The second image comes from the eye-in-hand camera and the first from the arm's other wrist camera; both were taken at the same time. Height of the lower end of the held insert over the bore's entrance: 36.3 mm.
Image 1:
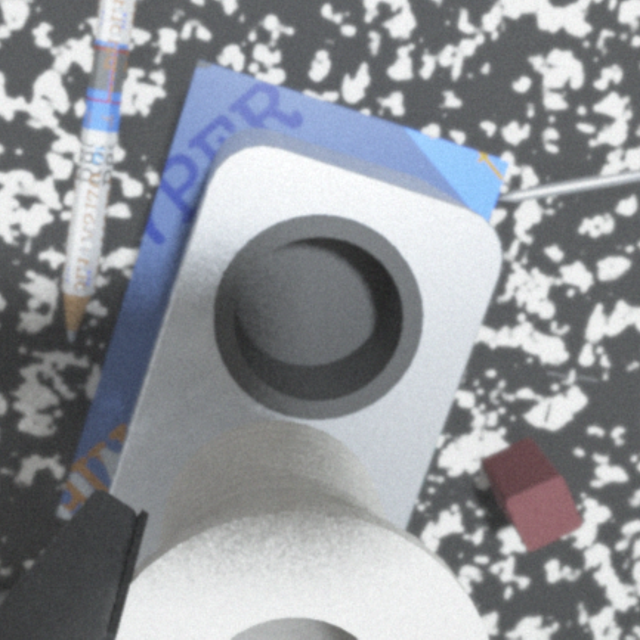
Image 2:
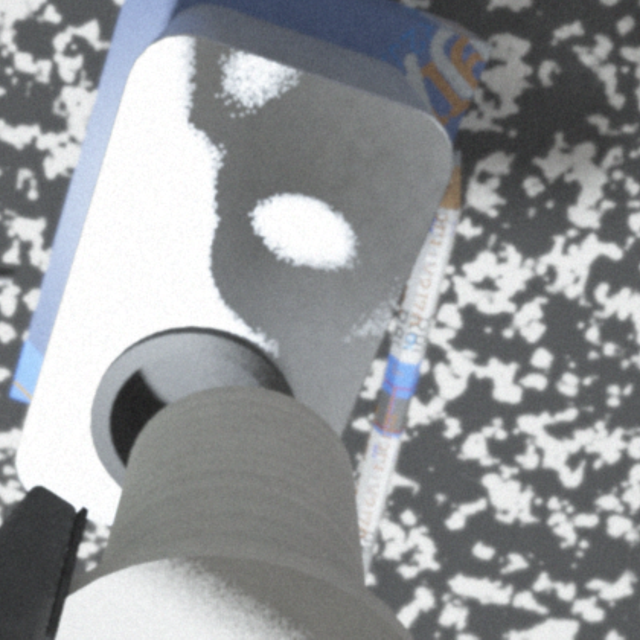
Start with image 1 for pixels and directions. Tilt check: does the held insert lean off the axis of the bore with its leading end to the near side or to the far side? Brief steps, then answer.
If it were straight, the held insert would be seen about 29° from end-on
It's seen about 28° from end-on
Its back end leans 29 - 28 = 1° to the near side, so its leading end points to the far side
=> far side
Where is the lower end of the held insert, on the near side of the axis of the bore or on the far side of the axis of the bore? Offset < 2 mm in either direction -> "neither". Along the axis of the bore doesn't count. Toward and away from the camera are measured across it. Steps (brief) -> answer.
Image 1: leading end at (272,525), bore at (319,320)
Image 2: leading end at (240,485), bore at (193,429)
Let g be the gap along the axis, d the offset away from image 1's camera, and s the offset to the right in image 1
s ≈ -11.9 mm
In image 1 it looks 22.3 mm out along the axis: 0.3 g + 0.95 d + 0.13 s = 22.3
In image 2 it looks 5.5 mm out along the axis: 0.54 g - 0.79 d + 0.28 s = 5.5
Solving: g = 36.3 mm, d = 13.6 mm
=> far side
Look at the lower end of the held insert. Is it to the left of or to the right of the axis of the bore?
left
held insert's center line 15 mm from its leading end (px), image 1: (279,593)
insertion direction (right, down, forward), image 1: [-0.06, -0.15, 0.99]
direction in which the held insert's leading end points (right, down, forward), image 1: [-0.06, -0.12, 0.99]
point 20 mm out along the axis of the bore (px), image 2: (180,506)
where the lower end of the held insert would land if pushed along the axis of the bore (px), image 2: (249,344)
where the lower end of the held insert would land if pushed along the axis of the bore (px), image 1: (263,411)
